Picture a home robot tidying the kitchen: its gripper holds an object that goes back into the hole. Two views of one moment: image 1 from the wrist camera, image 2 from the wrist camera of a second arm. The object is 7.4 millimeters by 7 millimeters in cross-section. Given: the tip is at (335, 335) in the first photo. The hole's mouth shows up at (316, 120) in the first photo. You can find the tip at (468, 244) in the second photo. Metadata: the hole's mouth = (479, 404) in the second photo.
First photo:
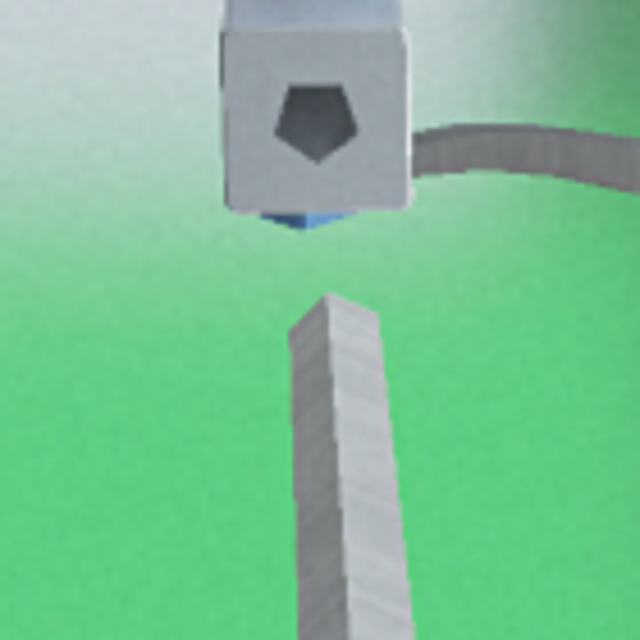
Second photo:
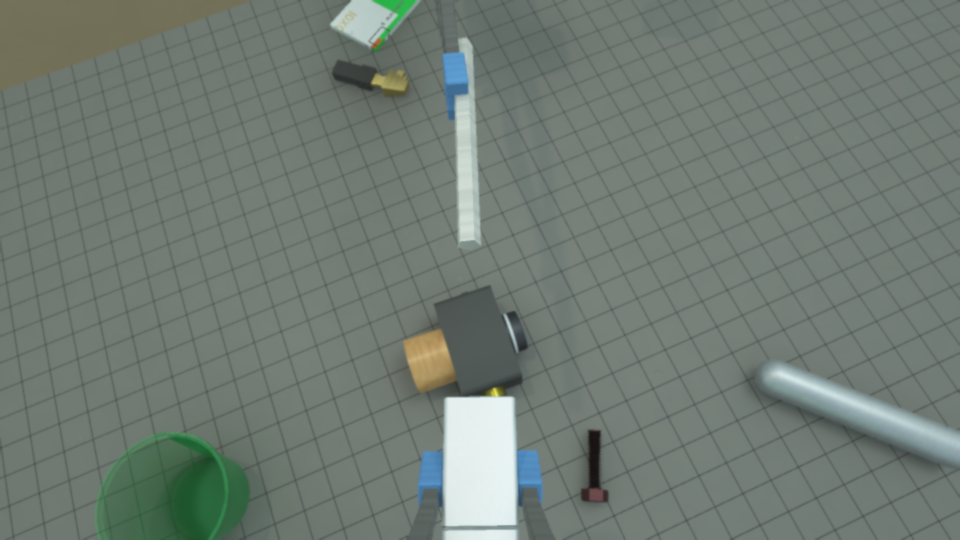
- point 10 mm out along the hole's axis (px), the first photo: (315, 150)
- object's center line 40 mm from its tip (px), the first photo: (353, 570)
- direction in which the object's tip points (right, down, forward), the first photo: [-0.02, -0.21, 0.98]
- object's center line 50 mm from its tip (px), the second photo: (464, 118)
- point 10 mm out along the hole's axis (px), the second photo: (479, 370)
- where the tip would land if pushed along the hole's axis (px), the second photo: (468, 403)
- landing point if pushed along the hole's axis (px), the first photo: (334, 149)

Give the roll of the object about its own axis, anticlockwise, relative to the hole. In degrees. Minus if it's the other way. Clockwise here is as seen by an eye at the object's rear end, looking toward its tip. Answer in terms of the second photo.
-27

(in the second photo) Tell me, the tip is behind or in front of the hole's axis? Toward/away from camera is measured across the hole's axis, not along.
in front

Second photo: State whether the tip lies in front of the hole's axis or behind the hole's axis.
in front

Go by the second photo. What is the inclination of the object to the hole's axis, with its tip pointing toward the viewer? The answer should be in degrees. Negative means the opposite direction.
-1

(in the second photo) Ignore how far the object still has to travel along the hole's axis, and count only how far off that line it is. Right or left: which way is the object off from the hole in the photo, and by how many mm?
Left, 3.1 mm

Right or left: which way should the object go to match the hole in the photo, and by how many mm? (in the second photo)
Right, 3.1 mm

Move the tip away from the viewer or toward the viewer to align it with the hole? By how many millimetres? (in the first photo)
toward, 3.0 mm

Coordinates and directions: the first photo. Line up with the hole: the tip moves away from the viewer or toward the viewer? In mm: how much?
toward, 3.0 mm
